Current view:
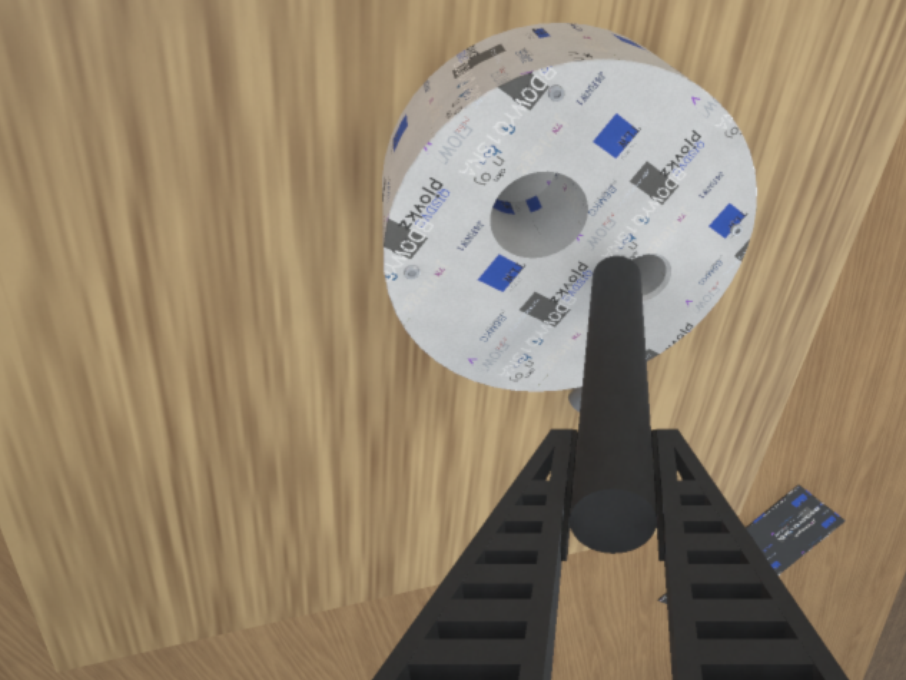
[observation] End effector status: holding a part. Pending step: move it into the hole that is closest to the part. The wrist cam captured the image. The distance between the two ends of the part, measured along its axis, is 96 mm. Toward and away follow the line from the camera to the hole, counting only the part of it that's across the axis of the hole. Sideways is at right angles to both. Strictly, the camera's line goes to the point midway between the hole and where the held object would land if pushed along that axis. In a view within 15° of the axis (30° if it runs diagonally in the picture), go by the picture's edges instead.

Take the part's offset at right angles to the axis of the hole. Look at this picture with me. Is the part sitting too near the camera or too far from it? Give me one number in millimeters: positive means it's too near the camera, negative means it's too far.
+9.9 mm
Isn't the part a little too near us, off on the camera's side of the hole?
Yes
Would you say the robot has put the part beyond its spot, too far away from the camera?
No
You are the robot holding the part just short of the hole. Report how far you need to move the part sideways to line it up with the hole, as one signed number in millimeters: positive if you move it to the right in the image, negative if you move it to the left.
+8.1 mm
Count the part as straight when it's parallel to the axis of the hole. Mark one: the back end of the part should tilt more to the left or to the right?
right
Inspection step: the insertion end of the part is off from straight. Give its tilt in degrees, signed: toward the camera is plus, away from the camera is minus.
-17°
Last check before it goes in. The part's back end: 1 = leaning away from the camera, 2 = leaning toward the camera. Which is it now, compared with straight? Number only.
2
